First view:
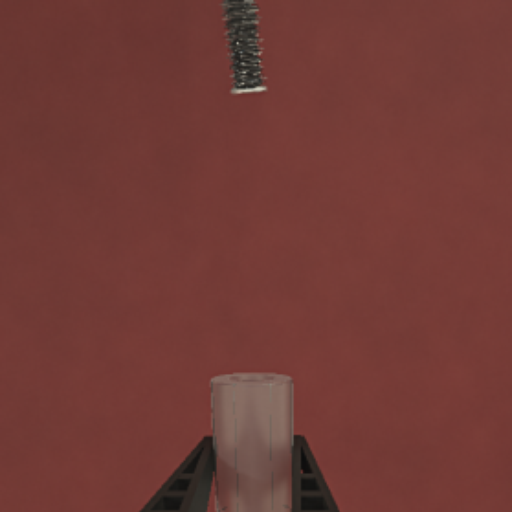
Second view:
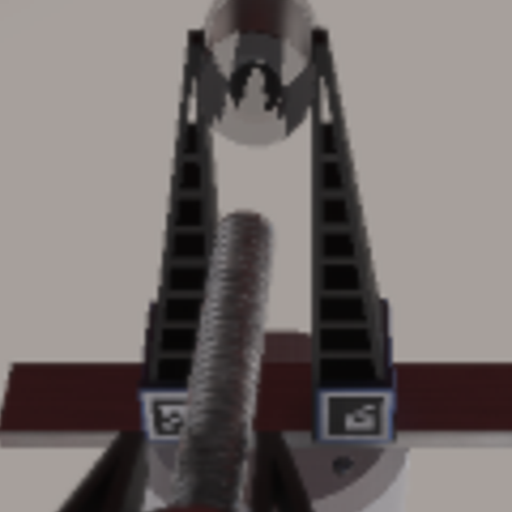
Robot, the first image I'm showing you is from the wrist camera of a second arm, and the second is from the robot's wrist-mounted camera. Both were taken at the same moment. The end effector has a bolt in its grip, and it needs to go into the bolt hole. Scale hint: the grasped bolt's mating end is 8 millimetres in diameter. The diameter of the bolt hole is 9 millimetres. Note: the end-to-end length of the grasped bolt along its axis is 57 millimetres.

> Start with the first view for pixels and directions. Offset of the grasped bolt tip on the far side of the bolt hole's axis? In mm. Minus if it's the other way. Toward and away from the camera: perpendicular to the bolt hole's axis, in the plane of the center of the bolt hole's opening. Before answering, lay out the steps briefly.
The first view: tip at (249, 92), bolt hole at (251, 378)
The second view: tip at (246, 232), bolt hole at (254, 90)
Let g be the gap along the axis, d the offset away from the first view's camera, and s the offset to the right in the first view
s ≈ 0.9 mm
In the first view it looks 59.5 mm out along the axis: 0.99 g + 0.14 d = 59.5
In the second view it looks 17.7 mm out along the axis: 0.27 g - 0.94 d - 0.23 s = 17.7
Solving: g = 60.3 mm, d = -1.7 mm
=> -1.7
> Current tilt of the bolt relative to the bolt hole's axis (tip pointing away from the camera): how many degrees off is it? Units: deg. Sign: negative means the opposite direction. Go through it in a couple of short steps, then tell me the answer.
If it were straight, the bolt would be seen about 108° from end-on
It's seen about 89° from end-on
Its back end leans 108 - 89 = 19° closer to the camera, so its tip points farther from the camera
=> 19
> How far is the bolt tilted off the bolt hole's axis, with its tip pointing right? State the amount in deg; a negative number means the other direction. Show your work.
Tip at (249, 92)
10 mm back along its center line: (242, 32)
If it were straight, that would be at (247, 37)
The difference has a component of 5.2 px left
At about 4.98 px/mm, that's 5.2 / 4.98 = 1.0 mm
Its back end leans asin(1.0 / 10) = 6° that way, so its tip points right
=> 6
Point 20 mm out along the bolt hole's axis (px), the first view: (249, 292)
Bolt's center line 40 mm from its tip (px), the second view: (209, 475)
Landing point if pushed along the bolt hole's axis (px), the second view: (261, 100)
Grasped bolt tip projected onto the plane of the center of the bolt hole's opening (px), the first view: (255, 379)
